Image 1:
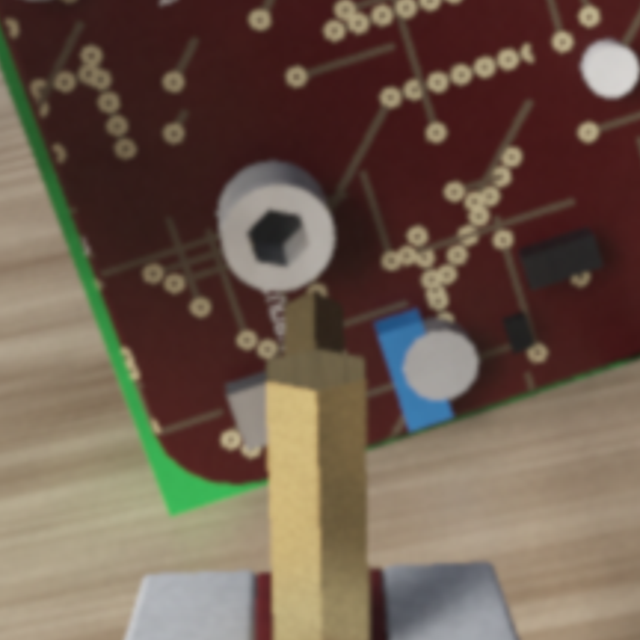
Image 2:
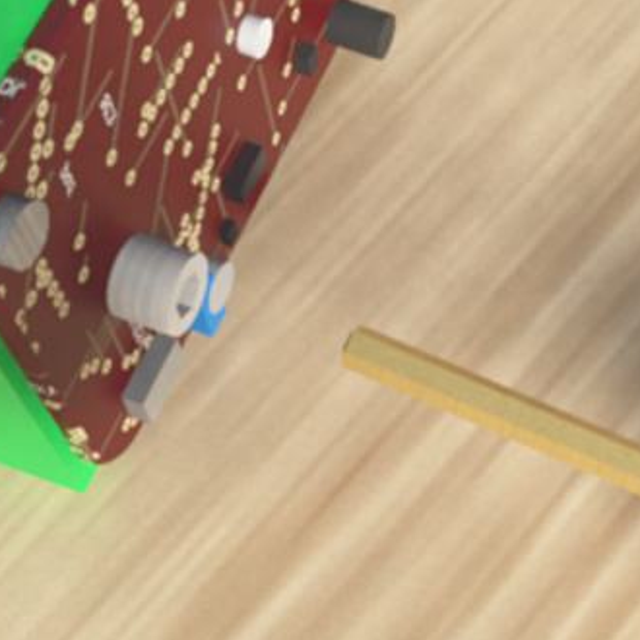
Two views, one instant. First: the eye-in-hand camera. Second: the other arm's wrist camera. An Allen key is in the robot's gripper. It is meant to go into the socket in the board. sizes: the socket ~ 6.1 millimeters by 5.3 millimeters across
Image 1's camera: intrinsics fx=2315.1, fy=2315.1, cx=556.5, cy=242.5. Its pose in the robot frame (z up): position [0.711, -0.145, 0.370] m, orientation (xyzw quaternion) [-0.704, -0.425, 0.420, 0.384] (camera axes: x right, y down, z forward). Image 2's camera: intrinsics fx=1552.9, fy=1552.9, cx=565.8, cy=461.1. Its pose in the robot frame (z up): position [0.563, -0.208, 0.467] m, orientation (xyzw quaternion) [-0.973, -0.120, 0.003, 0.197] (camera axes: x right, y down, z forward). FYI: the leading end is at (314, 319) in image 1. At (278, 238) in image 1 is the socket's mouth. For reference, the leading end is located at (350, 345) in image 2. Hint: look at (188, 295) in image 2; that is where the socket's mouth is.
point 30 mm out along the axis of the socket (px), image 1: (304, 352)
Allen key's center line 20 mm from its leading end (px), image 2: (501, 409)
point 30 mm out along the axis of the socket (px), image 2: (420, 376)
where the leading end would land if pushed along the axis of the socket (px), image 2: (194, 290)
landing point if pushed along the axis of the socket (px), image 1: (295, 244)
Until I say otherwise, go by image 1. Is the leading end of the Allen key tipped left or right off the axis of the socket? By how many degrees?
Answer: 5 degrees right
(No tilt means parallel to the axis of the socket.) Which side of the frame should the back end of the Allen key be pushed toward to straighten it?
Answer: Right
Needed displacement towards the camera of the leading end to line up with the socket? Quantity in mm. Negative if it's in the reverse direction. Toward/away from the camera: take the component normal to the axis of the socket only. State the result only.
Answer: 1.0
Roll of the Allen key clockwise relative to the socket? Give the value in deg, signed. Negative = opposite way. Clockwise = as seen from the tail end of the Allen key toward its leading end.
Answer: 16
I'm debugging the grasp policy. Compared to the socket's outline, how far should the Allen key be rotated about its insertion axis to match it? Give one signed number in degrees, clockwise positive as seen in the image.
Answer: -16°
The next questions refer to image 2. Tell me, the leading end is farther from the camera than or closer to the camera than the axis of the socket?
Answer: farther
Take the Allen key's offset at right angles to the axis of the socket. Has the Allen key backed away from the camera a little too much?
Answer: Yes
